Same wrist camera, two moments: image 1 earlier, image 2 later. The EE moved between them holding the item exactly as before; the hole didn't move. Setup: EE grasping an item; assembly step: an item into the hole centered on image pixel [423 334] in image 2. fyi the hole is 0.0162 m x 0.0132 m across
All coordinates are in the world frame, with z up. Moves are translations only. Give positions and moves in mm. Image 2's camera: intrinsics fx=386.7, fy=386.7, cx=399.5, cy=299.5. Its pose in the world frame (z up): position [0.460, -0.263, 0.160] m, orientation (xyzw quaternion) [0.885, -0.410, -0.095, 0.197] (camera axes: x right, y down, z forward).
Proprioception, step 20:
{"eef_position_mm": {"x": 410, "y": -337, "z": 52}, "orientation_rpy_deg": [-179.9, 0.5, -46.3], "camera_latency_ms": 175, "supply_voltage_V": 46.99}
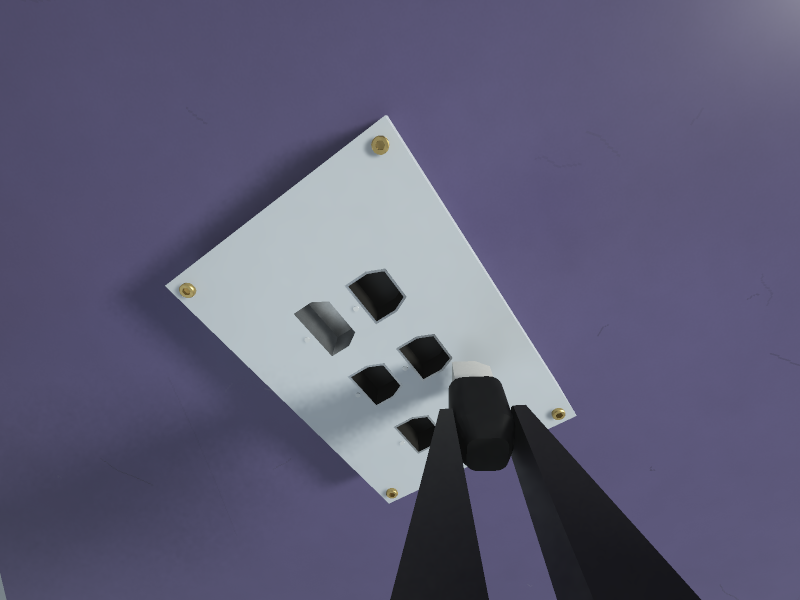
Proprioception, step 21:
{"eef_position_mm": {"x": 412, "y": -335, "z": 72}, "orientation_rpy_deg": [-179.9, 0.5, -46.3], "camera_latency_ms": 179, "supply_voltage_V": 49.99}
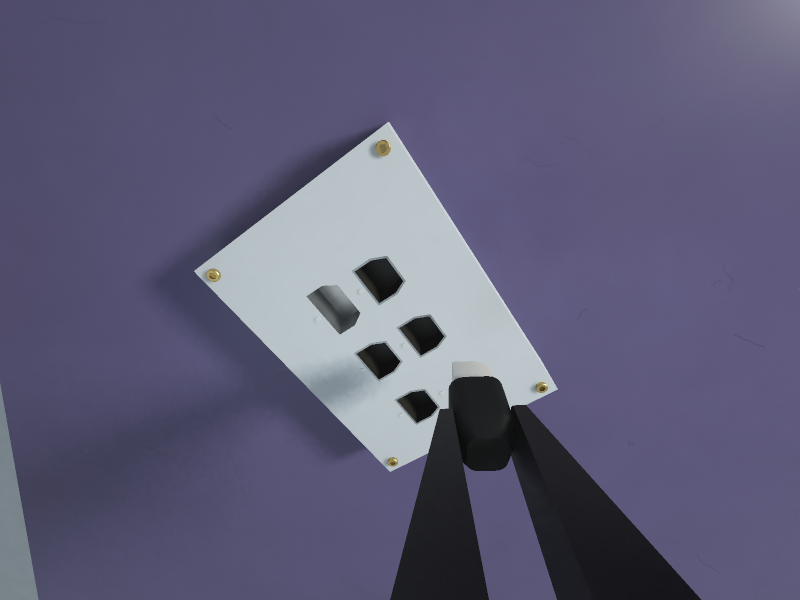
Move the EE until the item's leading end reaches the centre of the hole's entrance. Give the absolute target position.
{"x": 404, "y": -322, "z": 45}
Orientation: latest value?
[-179.9, 0.5, -46.3]
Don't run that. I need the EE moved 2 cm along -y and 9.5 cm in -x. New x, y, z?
{"x": 317, "y": -355, "z": 72}
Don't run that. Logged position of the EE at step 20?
{"x": 410, "y": -337, "z": 52}
